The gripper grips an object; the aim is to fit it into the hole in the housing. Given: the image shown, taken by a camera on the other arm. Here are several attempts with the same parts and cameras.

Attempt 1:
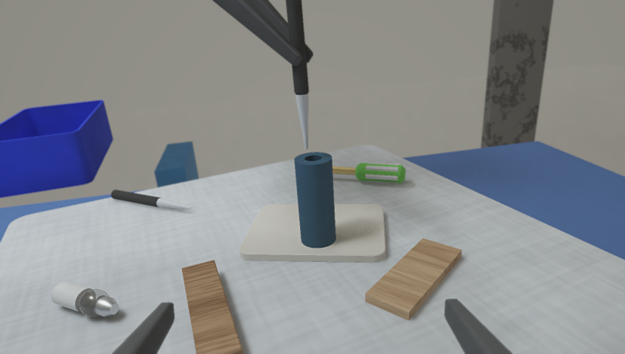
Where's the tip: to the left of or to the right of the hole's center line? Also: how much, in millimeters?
Left, 3.5 mm
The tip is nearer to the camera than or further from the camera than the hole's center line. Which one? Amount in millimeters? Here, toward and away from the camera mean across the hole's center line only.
Nearer, 1.3 mm
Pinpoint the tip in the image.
(306, 148)
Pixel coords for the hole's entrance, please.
(313, 158)
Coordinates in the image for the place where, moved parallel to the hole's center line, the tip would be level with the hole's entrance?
(307, 159)

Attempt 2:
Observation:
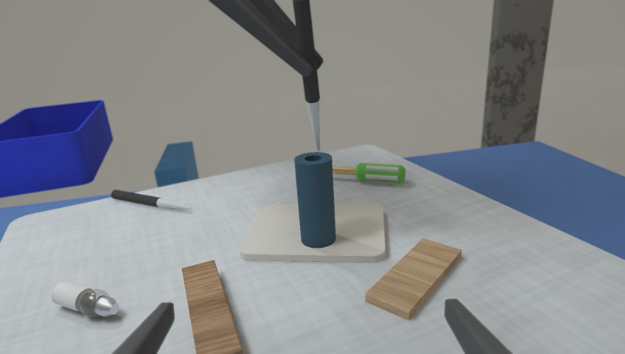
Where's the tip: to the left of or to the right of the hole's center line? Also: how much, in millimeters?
Right, 3.7 mm
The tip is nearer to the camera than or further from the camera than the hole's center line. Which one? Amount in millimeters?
Further, 2.4 mm
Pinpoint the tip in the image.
(318, 150)
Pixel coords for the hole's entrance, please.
(313, 158)
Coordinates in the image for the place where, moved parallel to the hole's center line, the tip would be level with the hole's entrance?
(319, 156)

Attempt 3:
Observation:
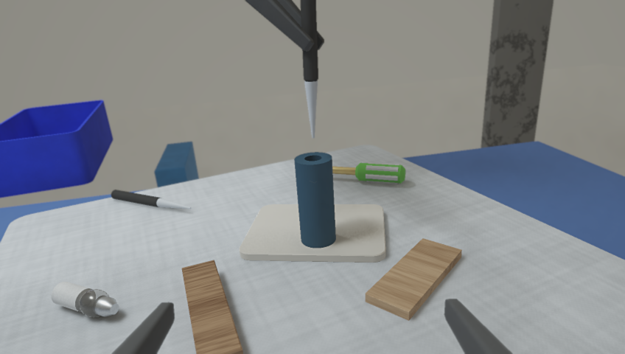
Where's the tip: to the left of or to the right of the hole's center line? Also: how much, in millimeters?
Right, 0.9 mm
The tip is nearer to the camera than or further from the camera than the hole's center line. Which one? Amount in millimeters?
Nearer, 3.2 mm
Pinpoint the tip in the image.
(313, 138)
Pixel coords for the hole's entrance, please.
(313, 158)
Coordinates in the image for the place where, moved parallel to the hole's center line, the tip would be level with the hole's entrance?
(314, 159)

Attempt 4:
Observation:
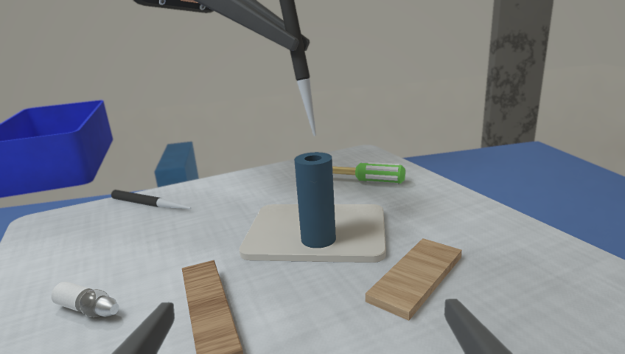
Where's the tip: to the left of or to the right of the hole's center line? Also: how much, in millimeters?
Right, 1.9 mm
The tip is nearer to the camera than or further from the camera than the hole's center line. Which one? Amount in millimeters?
Nearer, 1.3 mm
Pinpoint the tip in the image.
(314, 135)
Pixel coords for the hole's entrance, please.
(313, 158)
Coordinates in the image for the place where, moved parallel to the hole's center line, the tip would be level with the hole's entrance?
(316, 158)

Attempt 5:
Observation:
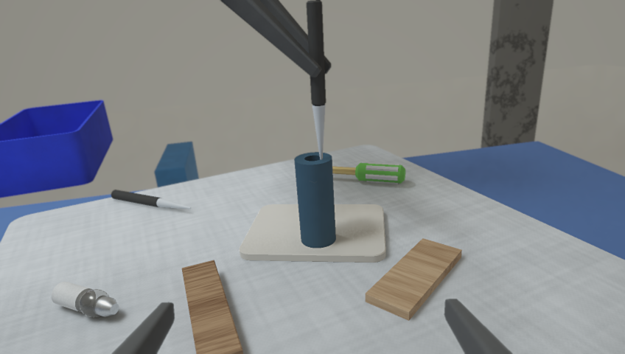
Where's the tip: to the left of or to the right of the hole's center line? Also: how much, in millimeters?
Right, 4.9 mm
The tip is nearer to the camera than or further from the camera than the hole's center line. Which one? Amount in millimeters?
Nearer, 3.4 mm
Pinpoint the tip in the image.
(321, 159)
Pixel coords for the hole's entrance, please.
(313, 158)
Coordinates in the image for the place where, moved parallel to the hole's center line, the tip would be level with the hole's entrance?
(321, 159)

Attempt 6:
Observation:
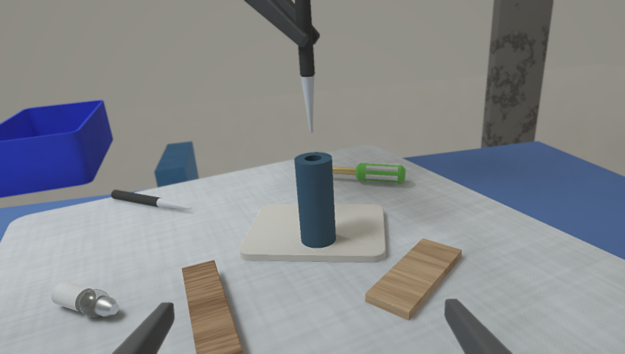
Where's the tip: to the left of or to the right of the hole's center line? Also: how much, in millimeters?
0.0 mm
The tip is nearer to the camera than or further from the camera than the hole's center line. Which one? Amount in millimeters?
0.0 mm
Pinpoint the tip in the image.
(311, 132)
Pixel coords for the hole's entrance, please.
(313, 158)
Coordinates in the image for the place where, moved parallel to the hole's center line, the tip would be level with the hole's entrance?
(313, 158)

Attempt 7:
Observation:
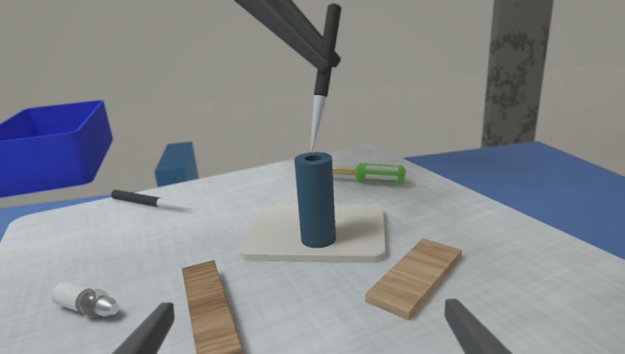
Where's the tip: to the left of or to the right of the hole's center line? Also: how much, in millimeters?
Left, 0.5 mm
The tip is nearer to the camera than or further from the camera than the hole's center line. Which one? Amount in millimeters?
Nearer, 0.8 mm
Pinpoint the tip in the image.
(311, 150)
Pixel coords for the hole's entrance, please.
(313, 158)
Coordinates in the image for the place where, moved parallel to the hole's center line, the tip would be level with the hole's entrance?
(312, 158)

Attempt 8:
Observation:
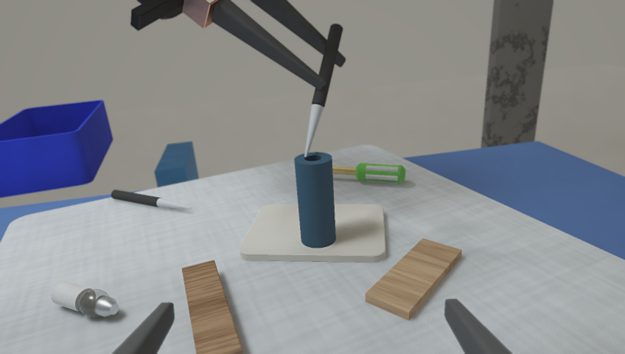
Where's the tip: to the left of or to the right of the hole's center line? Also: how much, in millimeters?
Left, 4.5 mm
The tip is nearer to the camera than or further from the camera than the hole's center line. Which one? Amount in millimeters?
Further, 1.2 mm
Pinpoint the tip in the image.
(305, 157)
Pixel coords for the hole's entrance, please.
(313, 158)
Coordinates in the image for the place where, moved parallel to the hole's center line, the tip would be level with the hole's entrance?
(305, 158)
